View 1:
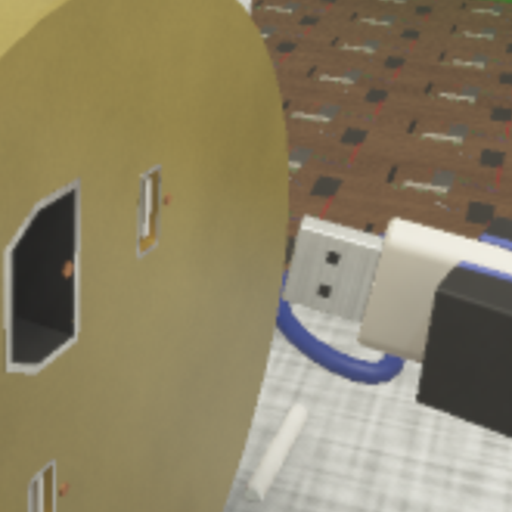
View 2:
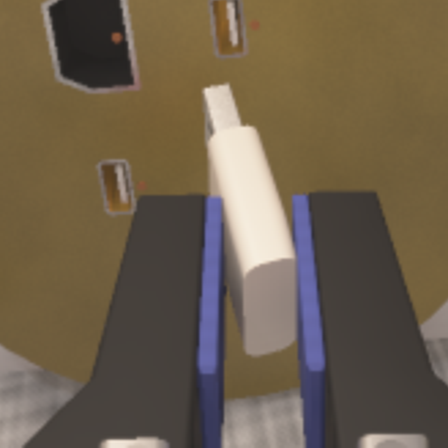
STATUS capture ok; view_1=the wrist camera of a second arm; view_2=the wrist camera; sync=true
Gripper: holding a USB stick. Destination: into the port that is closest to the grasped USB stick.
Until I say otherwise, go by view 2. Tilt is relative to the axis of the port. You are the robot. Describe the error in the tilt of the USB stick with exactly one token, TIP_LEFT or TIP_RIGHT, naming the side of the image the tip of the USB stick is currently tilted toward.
TIP_LEFT
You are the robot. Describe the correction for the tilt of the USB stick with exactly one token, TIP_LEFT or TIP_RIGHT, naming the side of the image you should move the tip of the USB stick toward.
TIP_RIGHT
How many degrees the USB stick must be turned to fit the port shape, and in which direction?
4° counterclockwise
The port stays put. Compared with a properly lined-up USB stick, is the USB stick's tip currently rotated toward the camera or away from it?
The tip is rotated 6° toward the camera.
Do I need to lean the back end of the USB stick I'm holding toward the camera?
Yes.
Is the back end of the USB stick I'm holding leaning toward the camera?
No.
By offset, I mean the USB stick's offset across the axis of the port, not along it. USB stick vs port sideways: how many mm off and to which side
1 mm, left
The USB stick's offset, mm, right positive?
-1 mm
